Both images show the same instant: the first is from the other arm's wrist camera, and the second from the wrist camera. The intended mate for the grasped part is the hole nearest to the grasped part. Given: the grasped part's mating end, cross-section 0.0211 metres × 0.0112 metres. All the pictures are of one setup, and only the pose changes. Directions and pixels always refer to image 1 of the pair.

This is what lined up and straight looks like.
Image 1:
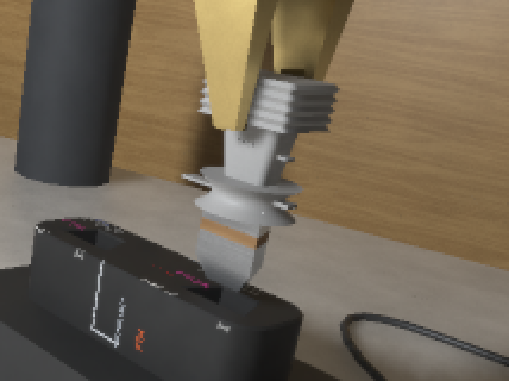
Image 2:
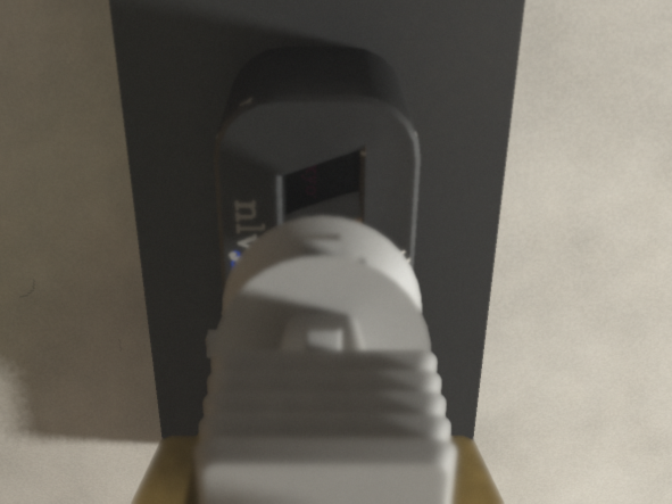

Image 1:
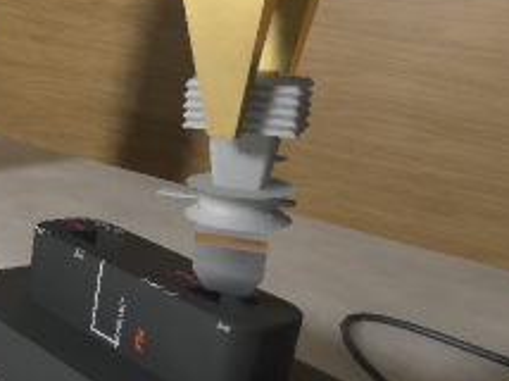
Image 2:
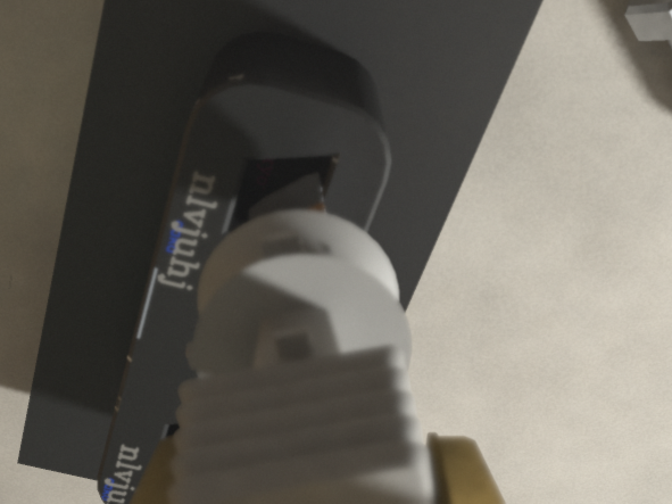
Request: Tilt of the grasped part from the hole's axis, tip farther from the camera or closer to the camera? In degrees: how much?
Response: Farther, 3 degrees

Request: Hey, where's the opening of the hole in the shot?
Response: (226, 296)

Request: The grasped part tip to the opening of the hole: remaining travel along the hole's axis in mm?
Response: 4 mm

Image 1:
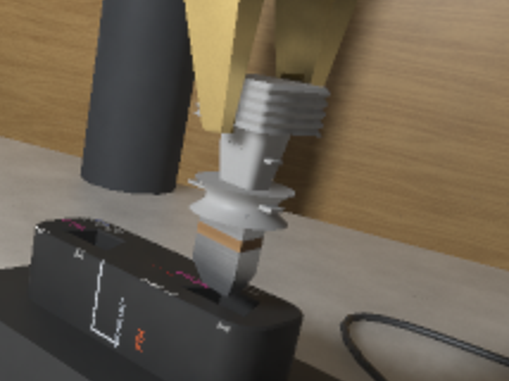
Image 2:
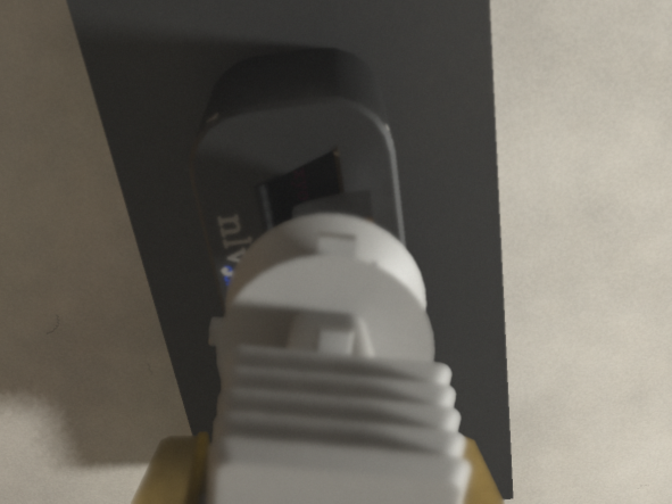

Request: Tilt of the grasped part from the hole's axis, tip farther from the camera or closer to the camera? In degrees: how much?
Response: Closer, 2 degrees

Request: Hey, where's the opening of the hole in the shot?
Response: (226, 296)

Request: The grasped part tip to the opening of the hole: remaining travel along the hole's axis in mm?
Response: 3 mm

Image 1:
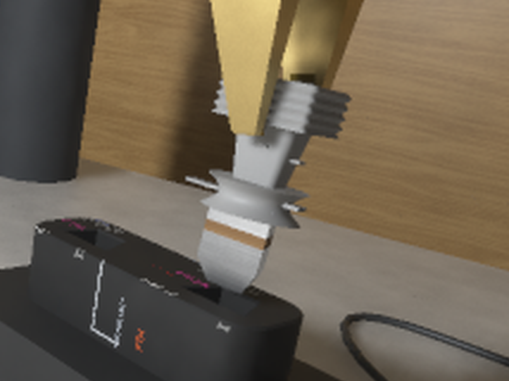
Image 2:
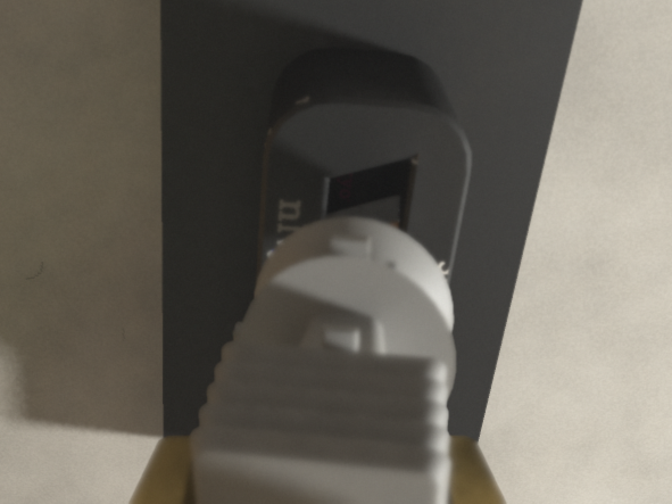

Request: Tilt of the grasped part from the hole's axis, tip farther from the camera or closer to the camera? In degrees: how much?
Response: Closer, 6 degrees

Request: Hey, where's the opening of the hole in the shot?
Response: (226, 296)

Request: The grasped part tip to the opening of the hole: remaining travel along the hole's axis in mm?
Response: 3 mm

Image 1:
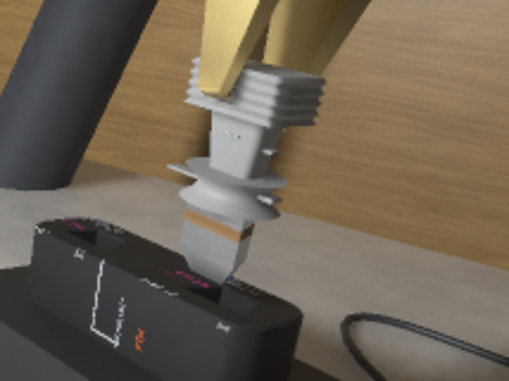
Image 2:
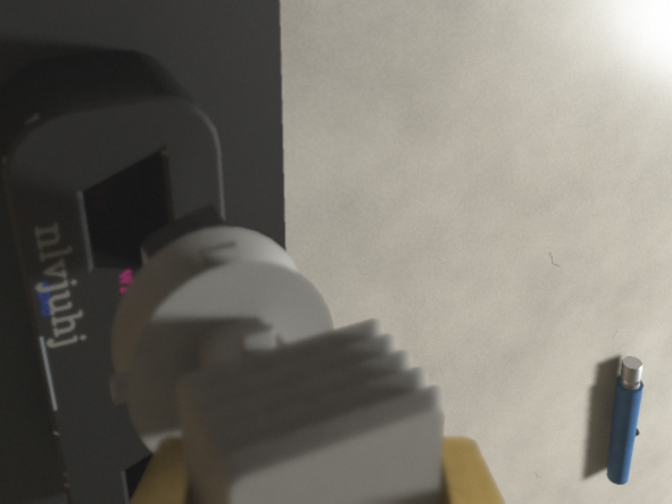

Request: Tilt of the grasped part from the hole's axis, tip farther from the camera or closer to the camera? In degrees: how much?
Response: Farther, 2 degrees

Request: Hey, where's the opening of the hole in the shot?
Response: (226, 296)

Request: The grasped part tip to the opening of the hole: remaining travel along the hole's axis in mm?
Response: 7 mm

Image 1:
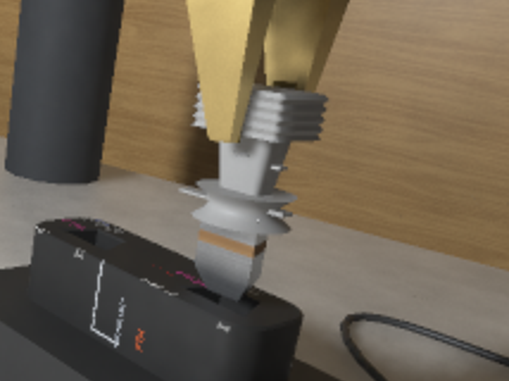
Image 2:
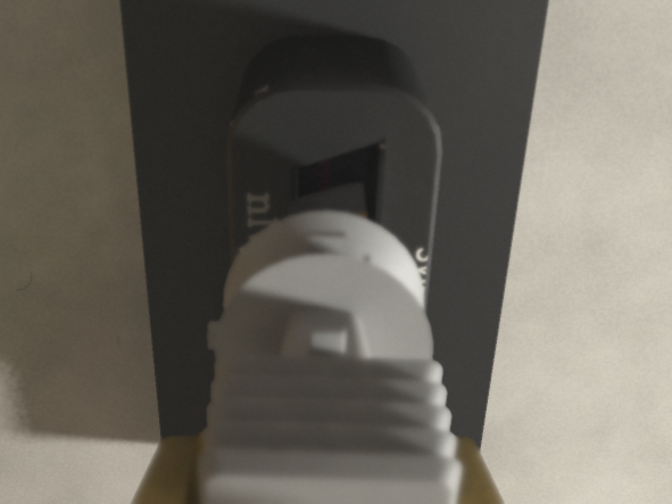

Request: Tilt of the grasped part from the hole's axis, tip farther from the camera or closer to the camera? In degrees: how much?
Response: Closer, 2 degrees

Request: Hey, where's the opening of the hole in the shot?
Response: (226, 296)

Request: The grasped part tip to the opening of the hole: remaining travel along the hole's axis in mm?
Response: 0 mm
